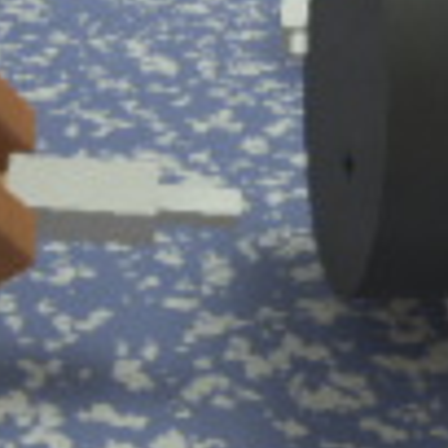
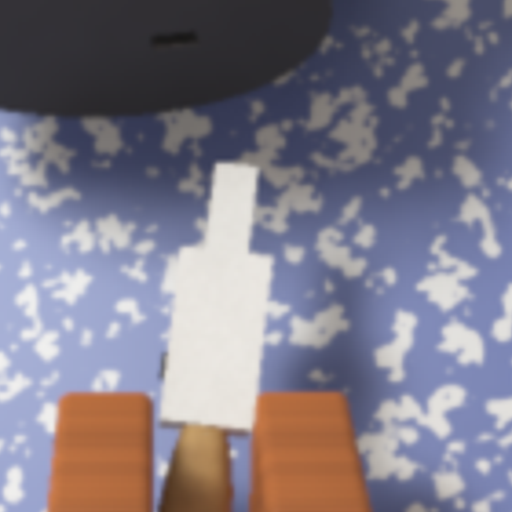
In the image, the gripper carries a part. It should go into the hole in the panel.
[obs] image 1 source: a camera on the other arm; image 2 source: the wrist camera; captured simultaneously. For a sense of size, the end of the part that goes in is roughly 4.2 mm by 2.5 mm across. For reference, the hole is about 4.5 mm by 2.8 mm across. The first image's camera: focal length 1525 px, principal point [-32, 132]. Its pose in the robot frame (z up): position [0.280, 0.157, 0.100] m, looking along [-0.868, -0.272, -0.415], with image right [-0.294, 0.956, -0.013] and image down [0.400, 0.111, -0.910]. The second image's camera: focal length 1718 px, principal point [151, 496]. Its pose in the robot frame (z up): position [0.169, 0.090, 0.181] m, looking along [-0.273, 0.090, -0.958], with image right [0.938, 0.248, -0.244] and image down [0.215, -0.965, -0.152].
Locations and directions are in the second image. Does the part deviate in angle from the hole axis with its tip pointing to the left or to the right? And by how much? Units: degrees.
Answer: 7° right
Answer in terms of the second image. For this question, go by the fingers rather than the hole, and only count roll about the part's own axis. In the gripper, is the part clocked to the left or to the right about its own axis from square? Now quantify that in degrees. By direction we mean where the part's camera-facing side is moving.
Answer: Unclear from this view: somewhere between 29° left and 7° right. A closer look or another angle would help.
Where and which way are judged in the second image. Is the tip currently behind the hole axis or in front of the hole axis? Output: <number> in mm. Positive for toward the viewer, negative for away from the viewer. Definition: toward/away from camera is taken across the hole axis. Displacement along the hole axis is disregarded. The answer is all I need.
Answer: -1.8
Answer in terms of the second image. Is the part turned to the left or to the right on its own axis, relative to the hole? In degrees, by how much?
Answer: Hard to tell from this view: probably between 9° left and 26° right. I'd look again from closer, or from another side.
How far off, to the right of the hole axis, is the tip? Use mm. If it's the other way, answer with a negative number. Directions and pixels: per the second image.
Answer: 6.1
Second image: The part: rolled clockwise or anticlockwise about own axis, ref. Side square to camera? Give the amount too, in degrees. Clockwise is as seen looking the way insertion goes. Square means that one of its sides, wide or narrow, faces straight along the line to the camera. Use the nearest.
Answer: Hard to tell from this view: somewhere between 33° clockwise and 8° anticlockwise. A closer look or another angle would help.
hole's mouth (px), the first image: [347, 165]
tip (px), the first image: [240, 210]
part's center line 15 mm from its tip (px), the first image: [109, 201]
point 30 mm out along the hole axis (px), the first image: [90, 164]
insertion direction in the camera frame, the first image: [1.00, 0.00, -0.04]
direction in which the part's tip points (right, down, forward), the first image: [0.99, 0.06, -0.15]
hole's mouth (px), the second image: [174, 40]
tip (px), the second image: [236, 168]
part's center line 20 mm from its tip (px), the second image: [213, 360]
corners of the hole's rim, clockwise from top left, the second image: [149, 37], [193, 32], [199, 43], [156, 48]
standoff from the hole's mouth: 13.0 mm
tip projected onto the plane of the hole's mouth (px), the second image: [235, 46]
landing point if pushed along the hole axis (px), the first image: [354, 211]
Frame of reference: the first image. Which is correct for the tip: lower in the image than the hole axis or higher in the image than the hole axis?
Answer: lower
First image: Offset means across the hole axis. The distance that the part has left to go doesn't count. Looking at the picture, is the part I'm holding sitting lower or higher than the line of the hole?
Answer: lower
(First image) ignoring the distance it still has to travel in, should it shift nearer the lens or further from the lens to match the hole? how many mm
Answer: further from the lens, 3.7 mm
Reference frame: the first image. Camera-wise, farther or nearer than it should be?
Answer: Nearer
